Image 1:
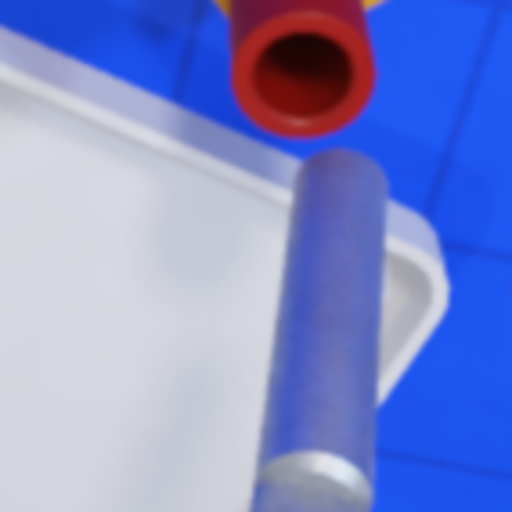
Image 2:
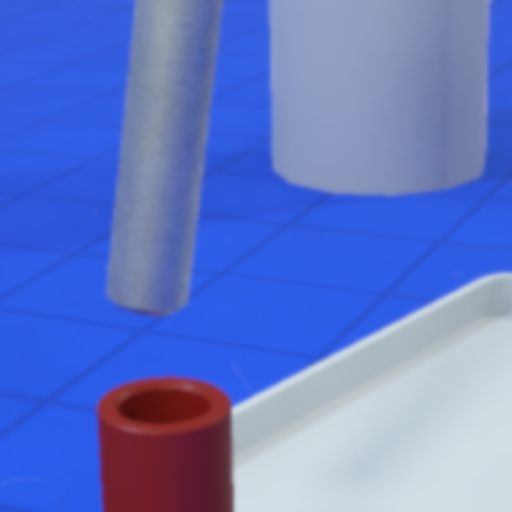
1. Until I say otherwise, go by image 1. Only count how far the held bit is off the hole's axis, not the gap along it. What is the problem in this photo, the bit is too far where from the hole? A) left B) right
B
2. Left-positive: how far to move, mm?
3.1 mm
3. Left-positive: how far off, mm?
-3.1 mm
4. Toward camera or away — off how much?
8.6 mm away from the camera.
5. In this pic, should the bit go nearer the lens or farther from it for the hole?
Nearer
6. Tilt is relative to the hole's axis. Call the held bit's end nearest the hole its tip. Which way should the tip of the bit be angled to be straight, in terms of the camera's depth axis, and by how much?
Away from the camera, 3°
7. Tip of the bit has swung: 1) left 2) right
2
